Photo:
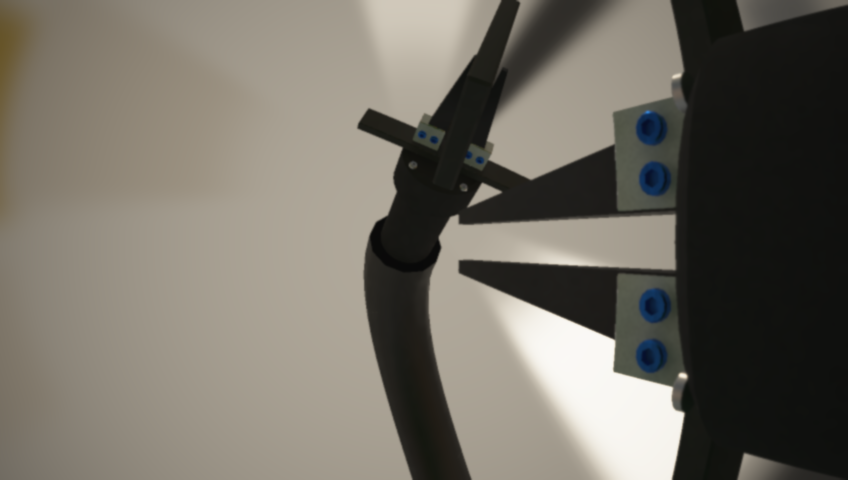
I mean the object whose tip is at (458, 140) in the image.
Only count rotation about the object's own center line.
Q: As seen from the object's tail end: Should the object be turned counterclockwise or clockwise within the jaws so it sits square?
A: counterclockwise
